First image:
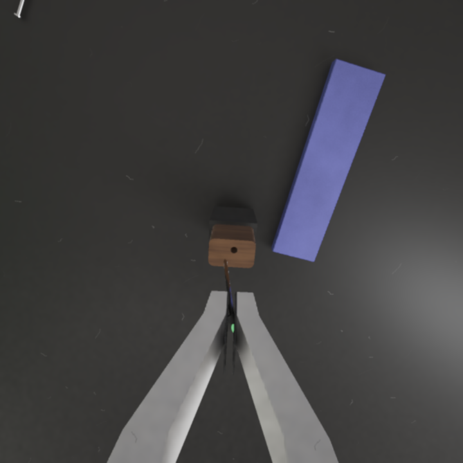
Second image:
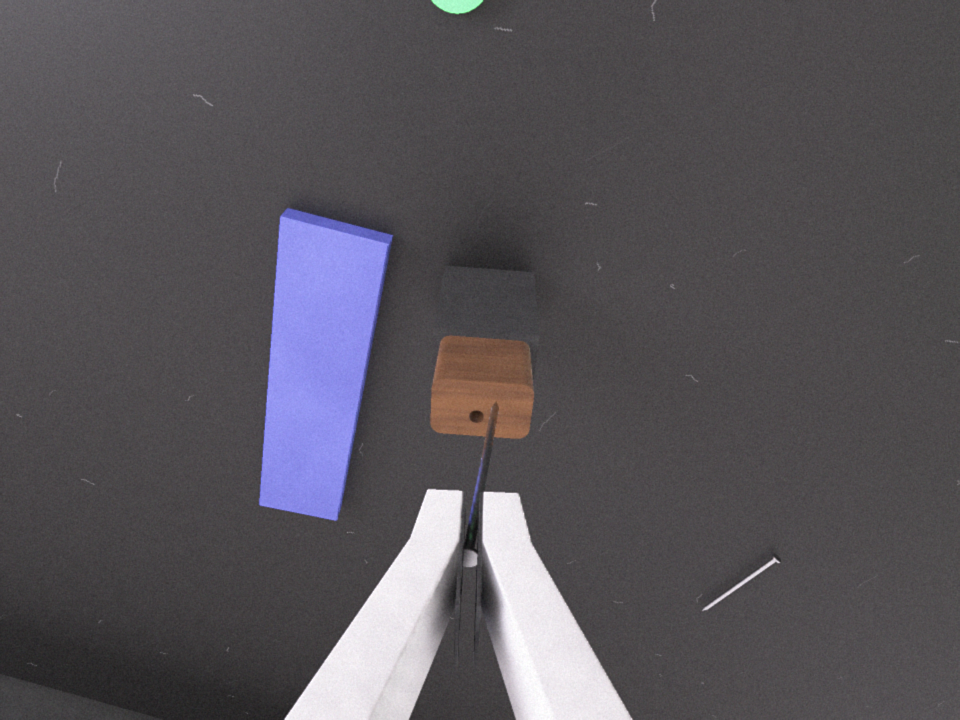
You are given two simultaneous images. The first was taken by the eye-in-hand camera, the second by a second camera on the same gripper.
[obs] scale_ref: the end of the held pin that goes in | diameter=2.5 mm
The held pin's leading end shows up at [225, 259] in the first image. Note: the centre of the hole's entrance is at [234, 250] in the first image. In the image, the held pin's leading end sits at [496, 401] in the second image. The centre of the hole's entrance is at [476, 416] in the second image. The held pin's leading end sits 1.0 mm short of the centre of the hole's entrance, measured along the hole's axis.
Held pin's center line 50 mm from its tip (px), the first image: [230, 302]
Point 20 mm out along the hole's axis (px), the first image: [233, 263]
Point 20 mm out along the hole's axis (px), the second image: [474, 455]
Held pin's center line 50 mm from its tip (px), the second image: [475, 513]
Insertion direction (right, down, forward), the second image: [0.03, -0.49, 0.87]
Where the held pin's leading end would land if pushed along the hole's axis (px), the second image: [496, 400]
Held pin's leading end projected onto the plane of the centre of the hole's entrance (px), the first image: [225, 258]
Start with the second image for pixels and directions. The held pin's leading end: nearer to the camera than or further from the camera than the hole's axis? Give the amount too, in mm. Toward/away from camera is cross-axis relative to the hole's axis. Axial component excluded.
Nearer, 7 mm
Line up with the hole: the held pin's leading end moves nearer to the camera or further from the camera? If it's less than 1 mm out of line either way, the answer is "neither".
Further
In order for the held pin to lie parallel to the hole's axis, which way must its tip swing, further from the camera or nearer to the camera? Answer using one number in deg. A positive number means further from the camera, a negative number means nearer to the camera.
0
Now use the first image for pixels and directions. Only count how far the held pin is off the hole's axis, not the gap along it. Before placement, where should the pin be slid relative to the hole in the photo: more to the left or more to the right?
It should be slid more to the right.
